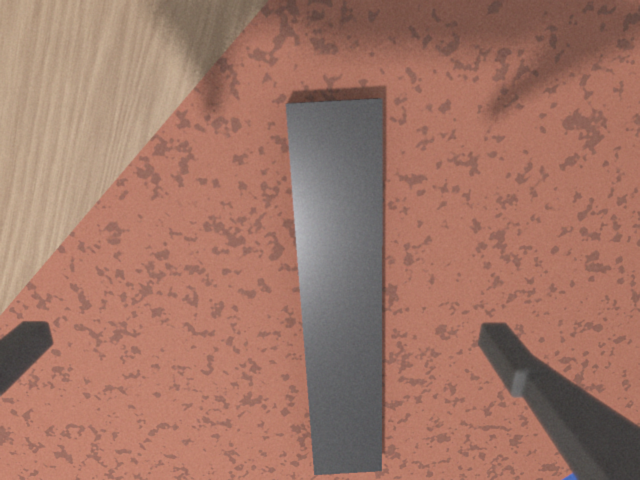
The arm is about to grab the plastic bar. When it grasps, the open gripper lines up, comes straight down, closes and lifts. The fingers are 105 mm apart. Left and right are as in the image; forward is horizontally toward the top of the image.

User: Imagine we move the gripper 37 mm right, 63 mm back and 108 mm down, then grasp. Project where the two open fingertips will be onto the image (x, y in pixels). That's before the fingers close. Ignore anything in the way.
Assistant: [263, 320] and [453, 320]

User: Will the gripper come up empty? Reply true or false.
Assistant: false
